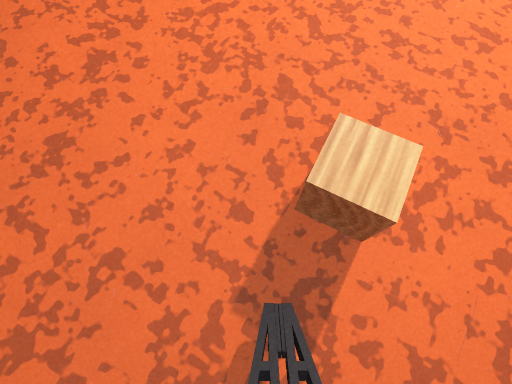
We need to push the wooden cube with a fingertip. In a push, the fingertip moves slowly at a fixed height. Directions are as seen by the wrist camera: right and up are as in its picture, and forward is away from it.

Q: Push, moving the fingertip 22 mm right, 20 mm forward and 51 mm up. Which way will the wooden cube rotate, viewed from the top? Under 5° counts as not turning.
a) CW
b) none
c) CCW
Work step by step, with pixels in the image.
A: The push goes from (277, 306) to (316, 195).
In the image, it goes mostly up.
The center of mass is at (351, 181). Projected to the push's height, it's at (346, 187).
The push's line passes left of the center of mass.
Pushing up, left of the center of mass, turns it clockwise.
Answer: a
